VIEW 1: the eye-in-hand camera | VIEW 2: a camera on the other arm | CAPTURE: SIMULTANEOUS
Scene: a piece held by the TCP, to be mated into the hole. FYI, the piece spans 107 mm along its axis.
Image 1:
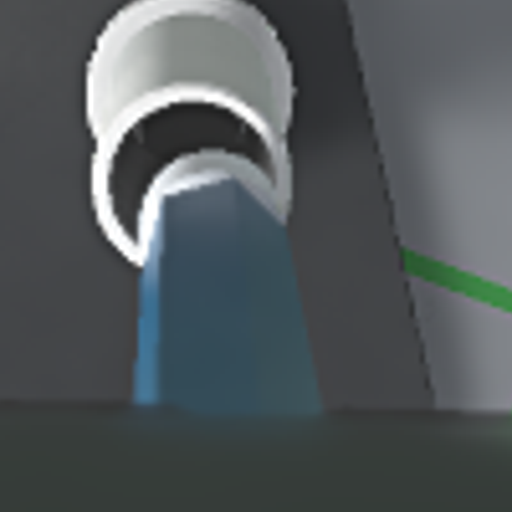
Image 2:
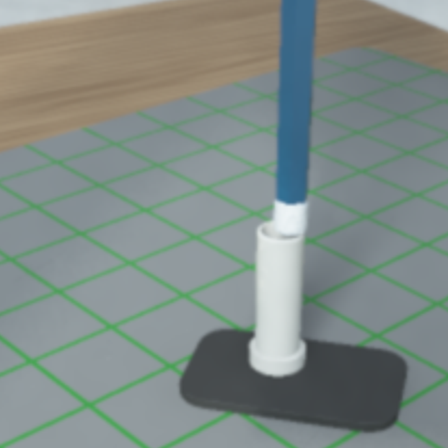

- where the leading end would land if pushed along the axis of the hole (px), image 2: (290, 230)
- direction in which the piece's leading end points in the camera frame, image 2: [-0.01, 0.76, 0.65]
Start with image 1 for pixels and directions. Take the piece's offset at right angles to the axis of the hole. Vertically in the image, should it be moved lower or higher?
Higher
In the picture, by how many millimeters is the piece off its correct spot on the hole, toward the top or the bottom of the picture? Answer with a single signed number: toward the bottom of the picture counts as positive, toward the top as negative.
+2.6 mm
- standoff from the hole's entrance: 0.1 mm
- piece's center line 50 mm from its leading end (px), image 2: (296, 70)
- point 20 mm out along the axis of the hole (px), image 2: (283, 170)
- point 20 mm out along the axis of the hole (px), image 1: (194, 238)
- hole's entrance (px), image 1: (192, 183)
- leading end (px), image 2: (290, 230)
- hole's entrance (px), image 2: (281, 230)
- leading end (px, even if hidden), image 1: (212, 217)
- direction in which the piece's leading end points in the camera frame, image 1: [0.01, -0.20, 0.98]
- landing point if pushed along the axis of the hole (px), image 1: (212, 217)
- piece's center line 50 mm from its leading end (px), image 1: (223, 391)
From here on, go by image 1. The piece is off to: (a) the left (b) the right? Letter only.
b
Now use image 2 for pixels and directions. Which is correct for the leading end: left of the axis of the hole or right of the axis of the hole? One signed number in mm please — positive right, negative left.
3.0
